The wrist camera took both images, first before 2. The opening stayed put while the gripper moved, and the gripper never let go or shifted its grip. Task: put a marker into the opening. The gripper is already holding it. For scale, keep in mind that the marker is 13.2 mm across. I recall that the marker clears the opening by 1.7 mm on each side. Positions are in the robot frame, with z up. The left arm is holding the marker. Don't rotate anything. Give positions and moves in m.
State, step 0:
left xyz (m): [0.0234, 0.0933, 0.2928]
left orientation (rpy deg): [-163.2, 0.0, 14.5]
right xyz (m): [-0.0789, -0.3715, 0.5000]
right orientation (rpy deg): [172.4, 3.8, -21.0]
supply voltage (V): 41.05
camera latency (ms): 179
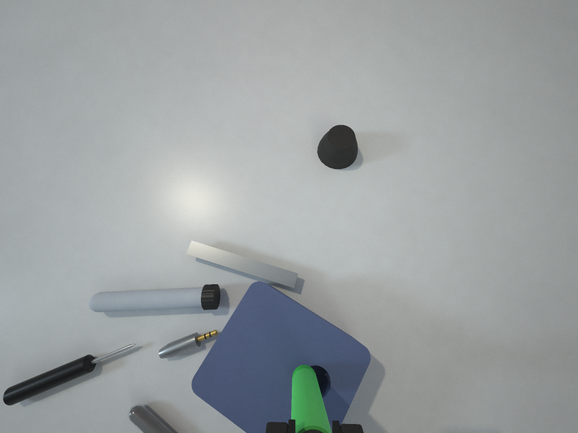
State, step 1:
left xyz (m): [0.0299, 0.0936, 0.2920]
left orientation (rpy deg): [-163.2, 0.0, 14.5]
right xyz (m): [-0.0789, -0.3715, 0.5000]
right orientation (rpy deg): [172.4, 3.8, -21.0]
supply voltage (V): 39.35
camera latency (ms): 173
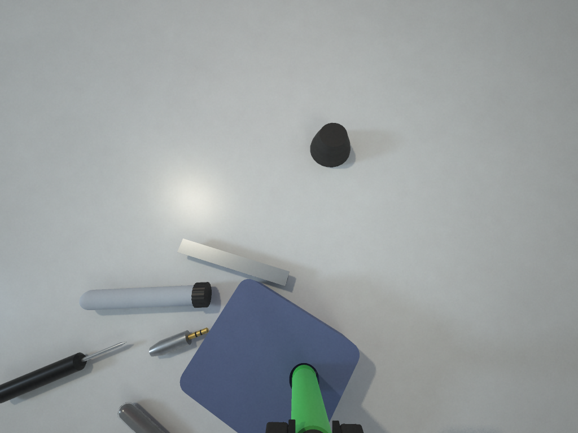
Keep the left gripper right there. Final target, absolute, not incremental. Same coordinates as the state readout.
[0.0299, 0.0936, 0.2920]

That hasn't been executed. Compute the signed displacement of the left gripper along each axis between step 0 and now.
[0.0065, 0.0003, -0.0008]

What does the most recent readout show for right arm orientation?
[172.4, 3.8, -21.0]
